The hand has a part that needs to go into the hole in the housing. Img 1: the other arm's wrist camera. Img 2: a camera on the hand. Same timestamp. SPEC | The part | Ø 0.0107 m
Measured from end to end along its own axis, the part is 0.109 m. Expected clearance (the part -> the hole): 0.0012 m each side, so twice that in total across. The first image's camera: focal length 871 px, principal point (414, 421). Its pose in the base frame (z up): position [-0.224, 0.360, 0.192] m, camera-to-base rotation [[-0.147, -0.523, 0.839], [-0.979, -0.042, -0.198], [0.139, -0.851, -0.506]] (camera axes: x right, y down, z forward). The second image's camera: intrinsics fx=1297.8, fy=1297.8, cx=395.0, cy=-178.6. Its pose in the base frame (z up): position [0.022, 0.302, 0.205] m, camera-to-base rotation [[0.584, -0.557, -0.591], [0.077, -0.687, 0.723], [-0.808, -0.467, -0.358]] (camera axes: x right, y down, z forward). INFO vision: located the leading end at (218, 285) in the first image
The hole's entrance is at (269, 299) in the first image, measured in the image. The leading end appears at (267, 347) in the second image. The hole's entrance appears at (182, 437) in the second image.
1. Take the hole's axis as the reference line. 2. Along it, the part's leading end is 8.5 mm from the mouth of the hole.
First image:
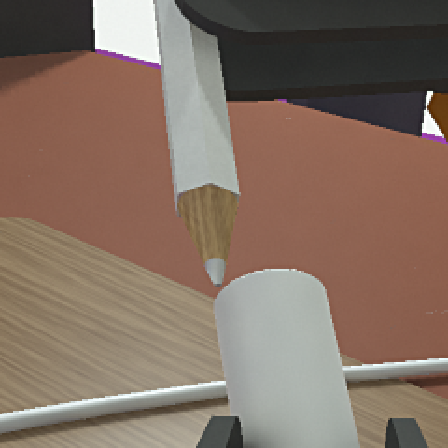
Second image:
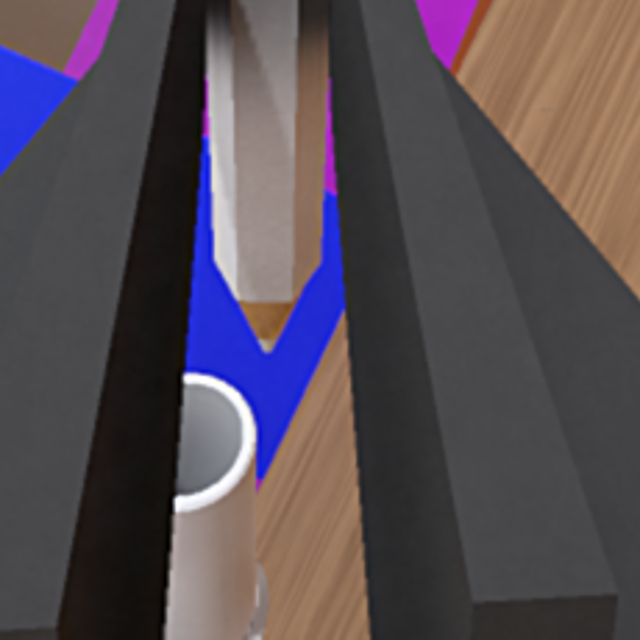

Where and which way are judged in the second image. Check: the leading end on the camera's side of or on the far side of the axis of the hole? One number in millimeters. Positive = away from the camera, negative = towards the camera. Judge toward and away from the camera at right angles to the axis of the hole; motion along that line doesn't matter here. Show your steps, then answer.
The second image: leading end at (267, 347), hole at (182, 437)
The first image: leading end at (218, 285), hole at (269, 299)
Let g be the gap along the axis, d the offset away from the second image's camera, and s the offset to the right in the second image
s ≈ 9.3 mm
In the second image it looks 7.5 mm out along the axis: 0.53 g + 0.85 d - 0.05 s = 7.5
In the first image it looks 3.3 mm out along the axis: 0.85 g + 0.18 d - 0.5 s = 3.3
Solving: g = 8.5 mm, d = 4.1 mm
Answer: 4.1
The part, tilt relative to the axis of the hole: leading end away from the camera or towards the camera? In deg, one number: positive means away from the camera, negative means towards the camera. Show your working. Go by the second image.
If it were straight, the part would be seen about 35° from end-on
It's seen about 33° from end-on
Its back end leans 35 - 33 = 2° towards the camera, so its leading end points away from the camera
Answer: 2
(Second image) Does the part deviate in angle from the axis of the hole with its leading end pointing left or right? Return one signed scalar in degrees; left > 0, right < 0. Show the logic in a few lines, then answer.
Leading end at (267, 347)
30 mm back along its center line: (268, 161)
If it were straight, that would be at (268, 153)
The difference has a component of 0.7 px left
At about 10.62 px/mm, that's 0.7 / 10.62 = 0.1 mm
Its back end leans asin(0.1 / 30) = 0° that way
Answer: 0
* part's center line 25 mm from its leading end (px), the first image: (201, 154)
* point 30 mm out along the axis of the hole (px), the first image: (237, 132)
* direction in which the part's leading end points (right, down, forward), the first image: [0.19, 0.90, -0.39]
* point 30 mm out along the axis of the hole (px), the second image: (171, 255)
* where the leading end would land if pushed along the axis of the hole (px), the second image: (267, 394)
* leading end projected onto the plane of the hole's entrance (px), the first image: (226, 334)
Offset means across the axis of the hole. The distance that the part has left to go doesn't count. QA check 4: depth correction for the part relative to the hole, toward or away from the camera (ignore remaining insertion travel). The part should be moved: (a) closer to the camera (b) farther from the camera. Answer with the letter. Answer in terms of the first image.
a
